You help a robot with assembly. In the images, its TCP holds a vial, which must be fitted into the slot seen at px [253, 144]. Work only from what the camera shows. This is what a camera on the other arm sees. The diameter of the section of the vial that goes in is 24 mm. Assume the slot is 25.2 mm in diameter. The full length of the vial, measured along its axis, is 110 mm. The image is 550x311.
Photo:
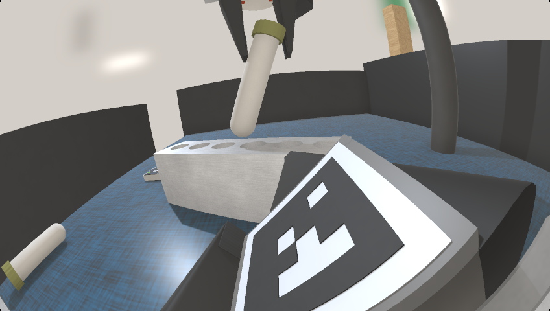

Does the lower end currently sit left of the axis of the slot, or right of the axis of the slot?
Left
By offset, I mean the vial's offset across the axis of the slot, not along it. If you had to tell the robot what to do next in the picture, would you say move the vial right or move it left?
I'd say move it right.
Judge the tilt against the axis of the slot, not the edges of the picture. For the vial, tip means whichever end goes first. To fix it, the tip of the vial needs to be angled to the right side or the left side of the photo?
It needs to be angled to the right side.
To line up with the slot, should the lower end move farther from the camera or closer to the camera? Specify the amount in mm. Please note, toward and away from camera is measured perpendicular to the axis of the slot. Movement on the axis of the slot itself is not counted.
Hard to tell from this view: somewhere between 16.0 mm closer and 1.0 mm farther. I'd look again from closer, or from another side.
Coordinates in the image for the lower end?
(239, 136)
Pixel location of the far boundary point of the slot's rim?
(252, 141)
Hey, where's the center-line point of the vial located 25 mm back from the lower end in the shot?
(246, 110)
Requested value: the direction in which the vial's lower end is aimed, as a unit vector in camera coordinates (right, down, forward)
[-0.26, 0.94, 0.23]
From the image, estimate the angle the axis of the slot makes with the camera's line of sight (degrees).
77
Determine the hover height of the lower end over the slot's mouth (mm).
8.6
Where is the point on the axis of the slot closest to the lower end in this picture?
(251, 135)
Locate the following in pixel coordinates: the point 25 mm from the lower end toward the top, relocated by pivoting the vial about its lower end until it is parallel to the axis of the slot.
(236, 110)
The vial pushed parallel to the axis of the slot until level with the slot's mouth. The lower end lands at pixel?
(241, 145)
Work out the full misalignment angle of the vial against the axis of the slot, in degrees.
22
